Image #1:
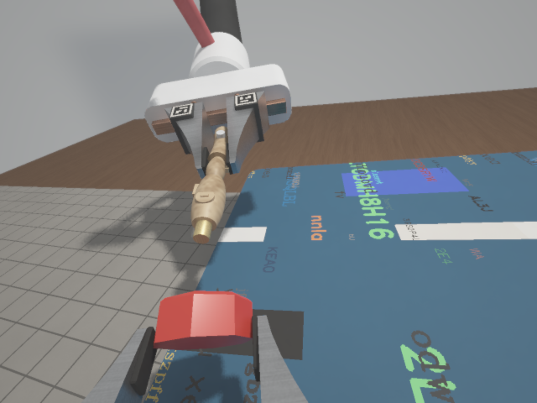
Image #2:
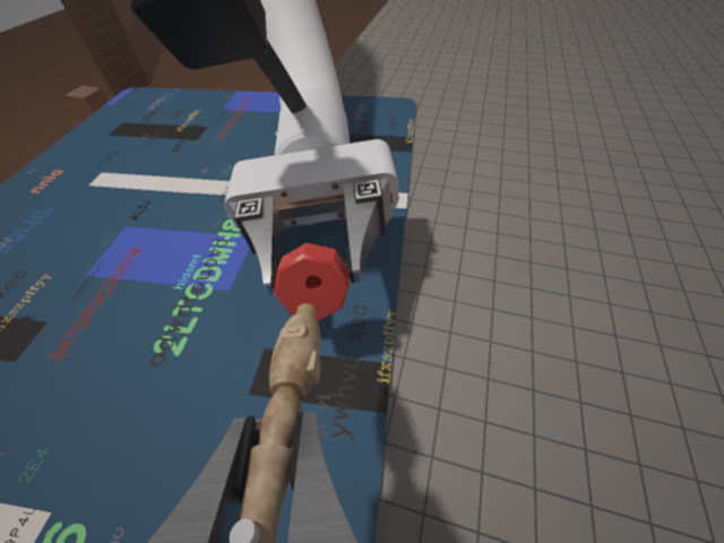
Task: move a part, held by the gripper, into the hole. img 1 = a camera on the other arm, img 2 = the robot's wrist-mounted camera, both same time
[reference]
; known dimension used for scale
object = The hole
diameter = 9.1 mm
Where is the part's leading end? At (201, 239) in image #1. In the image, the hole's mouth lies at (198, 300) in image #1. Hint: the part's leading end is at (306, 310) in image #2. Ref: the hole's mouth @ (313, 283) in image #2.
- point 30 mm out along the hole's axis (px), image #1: (202, 238)
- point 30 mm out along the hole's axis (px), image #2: (307, 315)
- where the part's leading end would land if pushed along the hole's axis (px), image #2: (313, 279)
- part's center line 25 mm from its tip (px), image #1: (209, 202)
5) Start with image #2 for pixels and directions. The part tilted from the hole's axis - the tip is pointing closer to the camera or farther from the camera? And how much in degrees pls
11° closer
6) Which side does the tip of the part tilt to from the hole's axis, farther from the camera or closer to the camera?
closer
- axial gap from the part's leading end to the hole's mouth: 28.7 mm
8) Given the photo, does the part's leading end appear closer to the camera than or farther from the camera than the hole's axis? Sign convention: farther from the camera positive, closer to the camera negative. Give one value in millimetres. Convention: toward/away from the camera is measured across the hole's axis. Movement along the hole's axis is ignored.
-1.8
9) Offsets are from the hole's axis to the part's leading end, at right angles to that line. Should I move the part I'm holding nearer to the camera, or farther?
I should move it farther.
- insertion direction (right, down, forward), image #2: [-0.02, -0.45, 0.89]
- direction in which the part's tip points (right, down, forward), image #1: [0.00, 0.72, -0.70]
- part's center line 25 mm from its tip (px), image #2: (296, 354)
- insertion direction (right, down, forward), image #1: [0.09, 0.82, -0.57]
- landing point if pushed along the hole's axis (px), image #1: (196, 299)
